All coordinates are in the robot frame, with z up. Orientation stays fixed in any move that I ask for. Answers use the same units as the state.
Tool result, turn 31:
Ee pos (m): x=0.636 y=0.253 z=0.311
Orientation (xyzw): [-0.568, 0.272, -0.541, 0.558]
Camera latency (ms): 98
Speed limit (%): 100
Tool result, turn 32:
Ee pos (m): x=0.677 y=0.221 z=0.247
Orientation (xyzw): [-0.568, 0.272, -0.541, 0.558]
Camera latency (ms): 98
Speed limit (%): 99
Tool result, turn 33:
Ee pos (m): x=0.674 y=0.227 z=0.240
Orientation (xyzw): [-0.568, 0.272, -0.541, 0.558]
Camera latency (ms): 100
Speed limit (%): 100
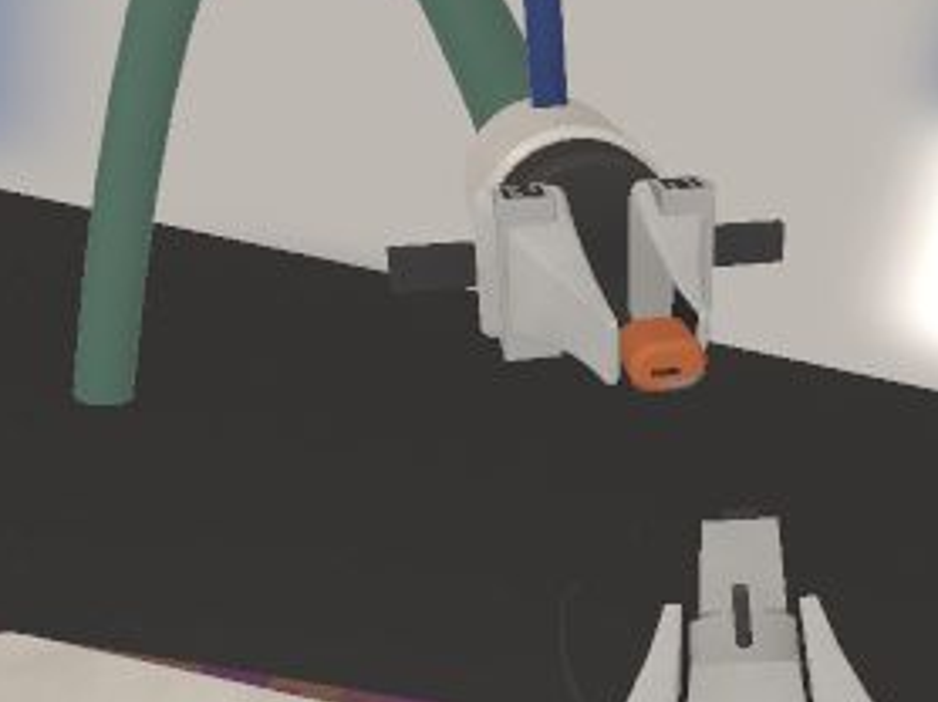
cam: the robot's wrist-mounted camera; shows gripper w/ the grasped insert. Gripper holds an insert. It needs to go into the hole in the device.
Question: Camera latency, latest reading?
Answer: 100 ms
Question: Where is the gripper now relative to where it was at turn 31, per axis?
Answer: x=0.038 y=-0.026 z=-0.071
